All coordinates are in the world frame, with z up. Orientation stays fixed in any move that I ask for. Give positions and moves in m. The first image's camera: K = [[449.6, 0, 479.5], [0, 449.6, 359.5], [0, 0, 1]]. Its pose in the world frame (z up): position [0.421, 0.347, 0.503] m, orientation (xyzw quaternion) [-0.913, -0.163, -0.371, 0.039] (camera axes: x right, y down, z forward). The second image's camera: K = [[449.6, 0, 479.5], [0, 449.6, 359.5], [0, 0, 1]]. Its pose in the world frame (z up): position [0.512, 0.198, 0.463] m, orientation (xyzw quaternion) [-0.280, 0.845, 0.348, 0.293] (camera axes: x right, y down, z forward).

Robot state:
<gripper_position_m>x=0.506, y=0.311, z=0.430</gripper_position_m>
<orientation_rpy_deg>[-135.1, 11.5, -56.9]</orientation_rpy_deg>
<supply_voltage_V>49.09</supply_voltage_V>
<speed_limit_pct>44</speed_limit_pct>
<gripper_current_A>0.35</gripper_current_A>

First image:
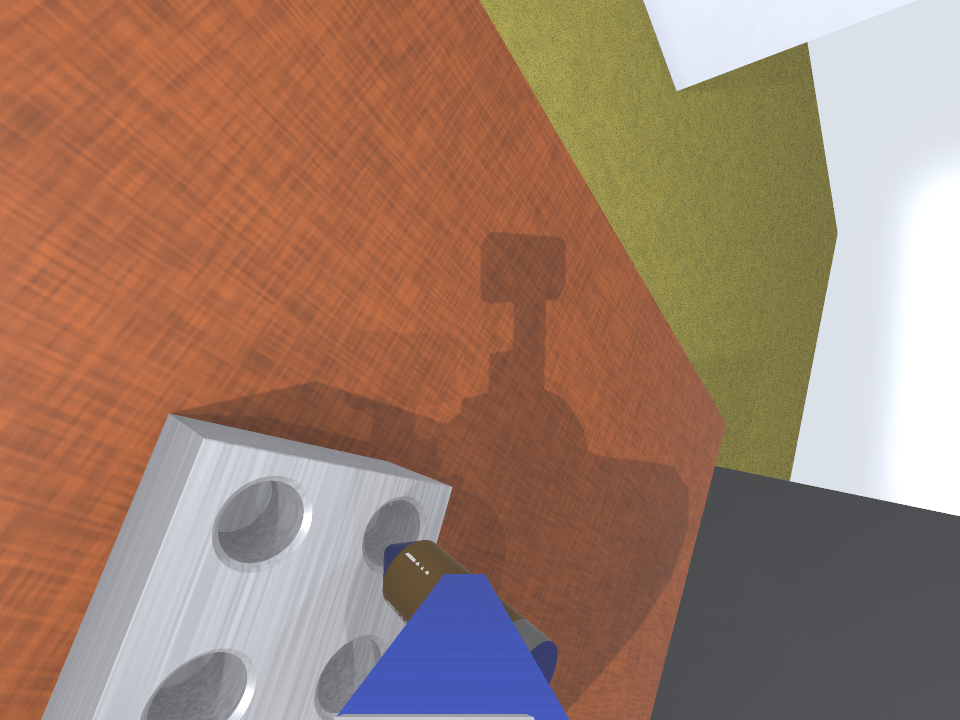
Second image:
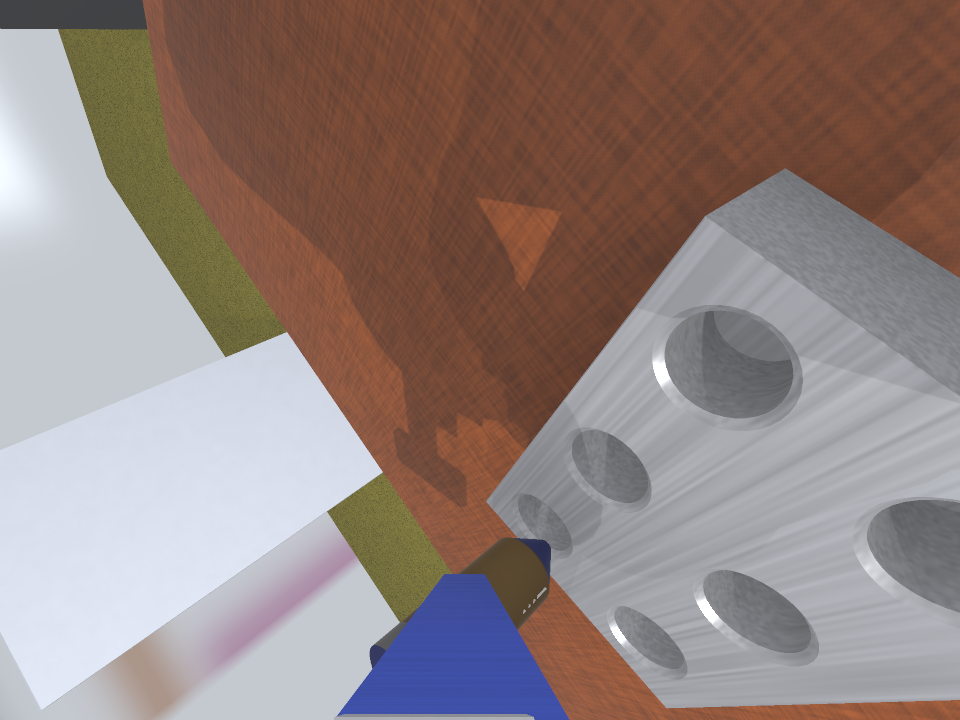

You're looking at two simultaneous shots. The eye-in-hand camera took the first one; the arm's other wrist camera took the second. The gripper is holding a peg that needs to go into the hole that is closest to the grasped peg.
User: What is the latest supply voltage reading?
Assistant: 49.09 V
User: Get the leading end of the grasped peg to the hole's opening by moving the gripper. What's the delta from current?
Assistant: x=0.004, y=0.003, z=-0.005
